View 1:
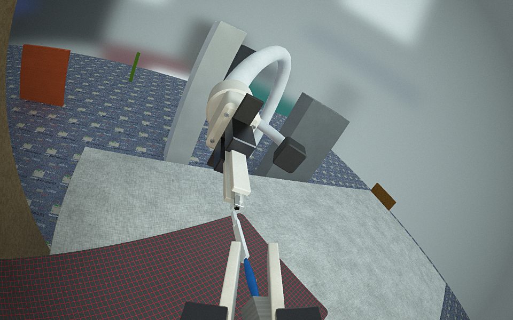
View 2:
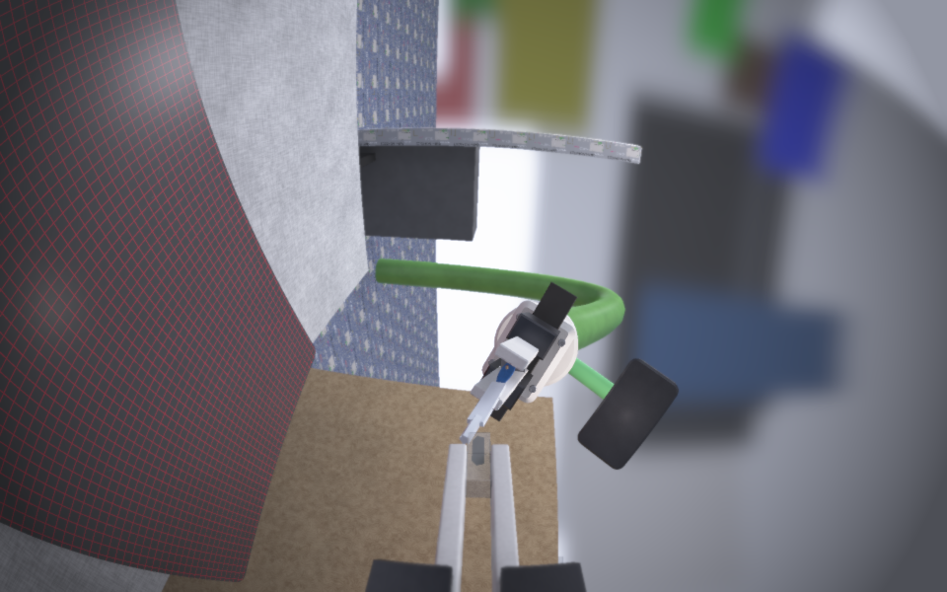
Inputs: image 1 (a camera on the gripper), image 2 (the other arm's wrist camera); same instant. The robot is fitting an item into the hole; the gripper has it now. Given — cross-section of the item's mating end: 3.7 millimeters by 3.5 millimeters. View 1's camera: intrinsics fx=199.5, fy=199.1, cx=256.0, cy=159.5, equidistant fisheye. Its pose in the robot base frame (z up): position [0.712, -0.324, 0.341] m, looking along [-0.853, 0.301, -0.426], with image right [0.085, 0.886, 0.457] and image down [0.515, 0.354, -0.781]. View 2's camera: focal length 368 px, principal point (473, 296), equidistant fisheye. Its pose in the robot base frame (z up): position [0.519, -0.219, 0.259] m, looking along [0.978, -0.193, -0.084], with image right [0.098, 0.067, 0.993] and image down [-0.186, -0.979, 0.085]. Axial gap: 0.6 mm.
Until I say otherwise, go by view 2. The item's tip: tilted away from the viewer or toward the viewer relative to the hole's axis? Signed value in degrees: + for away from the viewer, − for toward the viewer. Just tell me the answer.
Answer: 2.9
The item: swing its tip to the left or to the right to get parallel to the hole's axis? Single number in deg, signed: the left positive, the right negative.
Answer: -17.4
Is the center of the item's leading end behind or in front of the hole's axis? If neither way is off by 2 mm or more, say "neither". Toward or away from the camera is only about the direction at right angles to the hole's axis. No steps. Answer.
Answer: neither
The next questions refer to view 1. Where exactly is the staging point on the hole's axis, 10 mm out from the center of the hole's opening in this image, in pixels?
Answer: (236, 220)
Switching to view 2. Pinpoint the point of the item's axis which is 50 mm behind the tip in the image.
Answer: (503, 376)
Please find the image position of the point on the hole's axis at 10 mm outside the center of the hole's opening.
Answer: (479, 424)
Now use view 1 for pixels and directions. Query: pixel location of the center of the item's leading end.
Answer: (233, 213)
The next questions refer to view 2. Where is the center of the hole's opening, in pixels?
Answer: (479, 440)
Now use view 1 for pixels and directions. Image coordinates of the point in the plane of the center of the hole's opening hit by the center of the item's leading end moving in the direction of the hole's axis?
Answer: (233, 212)
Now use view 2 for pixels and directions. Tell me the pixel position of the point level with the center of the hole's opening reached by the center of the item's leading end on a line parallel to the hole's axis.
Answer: (464, 441)
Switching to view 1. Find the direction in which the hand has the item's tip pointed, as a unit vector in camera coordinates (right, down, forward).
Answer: [-0.23, -0.35, 0.91]
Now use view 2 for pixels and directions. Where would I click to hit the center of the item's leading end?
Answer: (464, 439)
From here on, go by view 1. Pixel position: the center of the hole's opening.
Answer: (236, 208)
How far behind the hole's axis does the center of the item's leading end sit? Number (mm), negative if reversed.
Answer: 4.1
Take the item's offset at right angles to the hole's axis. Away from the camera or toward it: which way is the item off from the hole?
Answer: away
